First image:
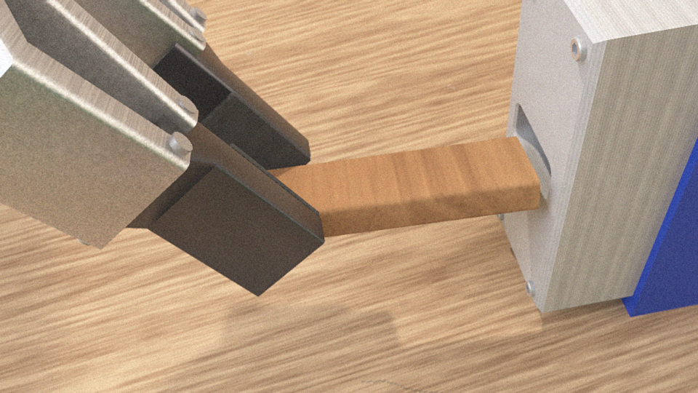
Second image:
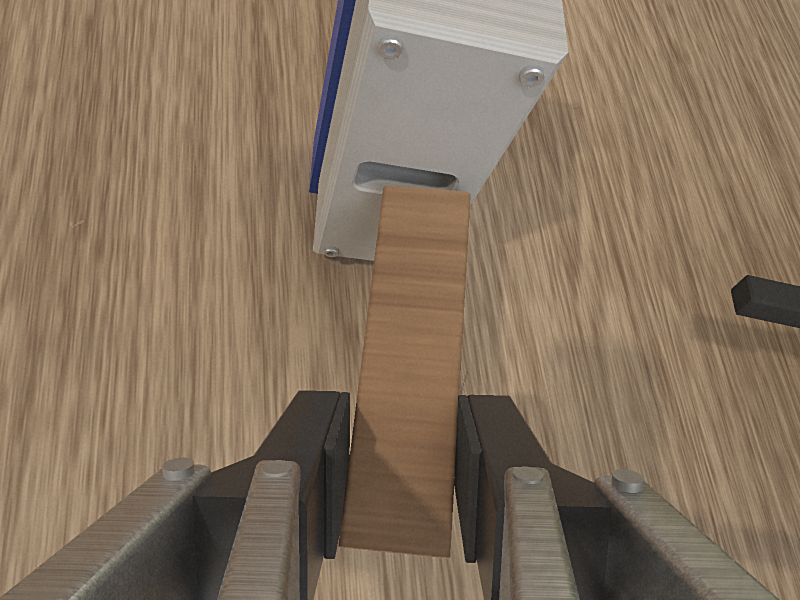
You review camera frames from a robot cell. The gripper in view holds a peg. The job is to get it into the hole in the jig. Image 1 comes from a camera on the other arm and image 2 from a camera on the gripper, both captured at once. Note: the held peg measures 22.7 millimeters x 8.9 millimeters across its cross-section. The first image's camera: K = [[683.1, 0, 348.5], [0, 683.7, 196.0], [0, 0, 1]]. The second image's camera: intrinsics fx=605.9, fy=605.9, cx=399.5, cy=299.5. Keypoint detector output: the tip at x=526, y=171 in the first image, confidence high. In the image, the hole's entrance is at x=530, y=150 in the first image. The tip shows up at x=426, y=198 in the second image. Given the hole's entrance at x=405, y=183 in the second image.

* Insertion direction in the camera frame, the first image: [0.98, -0.18, 0.04]
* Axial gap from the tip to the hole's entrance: 3 mm
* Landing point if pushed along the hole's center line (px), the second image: x=426, y=188
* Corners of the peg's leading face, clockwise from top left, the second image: x=383, y=185, x=471, y=191, x=467, y=210, x=383, y=204
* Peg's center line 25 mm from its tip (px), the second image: x=418, y=283
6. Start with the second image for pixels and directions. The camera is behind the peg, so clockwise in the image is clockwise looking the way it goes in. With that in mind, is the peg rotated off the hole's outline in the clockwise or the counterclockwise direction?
It's rotated off in the counterclockwise direction.
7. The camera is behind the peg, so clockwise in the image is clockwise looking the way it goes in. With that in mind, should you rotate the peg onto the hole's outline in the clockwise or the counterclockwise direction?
Rotate it in the clockwise direction.
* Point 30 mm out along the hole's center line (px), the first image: x=418, y=170
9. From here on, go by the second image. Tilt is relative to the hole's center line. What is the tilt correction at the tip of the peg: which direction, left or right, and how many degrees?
Left, 4°
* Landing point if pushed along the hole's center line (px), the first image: x=538, y=169
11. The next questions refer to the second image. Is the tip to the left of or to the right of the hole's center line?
Right
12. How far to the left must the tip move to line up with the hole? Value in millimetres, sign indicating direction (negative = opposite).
6
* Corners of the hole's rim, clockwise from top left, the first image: x=517, y=100, x=551, y=169, x=545, y=201, x=512, y=133
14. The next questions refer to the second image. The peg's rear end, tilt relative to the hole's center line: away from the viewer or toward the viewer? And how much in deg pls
0°
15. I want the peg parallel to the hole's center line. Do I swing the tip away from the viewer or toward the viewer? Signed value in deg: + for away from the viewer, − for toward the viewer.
0
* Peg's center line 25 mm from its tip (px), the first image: x=430, y=184
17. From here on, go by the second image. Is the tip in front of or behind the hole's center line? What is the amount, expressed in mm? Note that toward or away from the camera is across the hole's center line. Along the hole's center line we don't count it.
Behind, 2 mm
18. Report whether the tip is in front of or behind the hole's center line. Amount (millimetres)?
Behind, 2 mm
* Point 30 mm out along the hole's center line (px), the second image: x=403, y=286
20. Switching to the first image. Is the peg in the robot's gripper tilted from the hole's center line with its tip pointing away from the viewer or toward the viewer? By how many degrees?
Toward, 3°
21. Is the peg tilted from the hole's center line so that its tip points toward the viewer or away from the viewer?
Toward
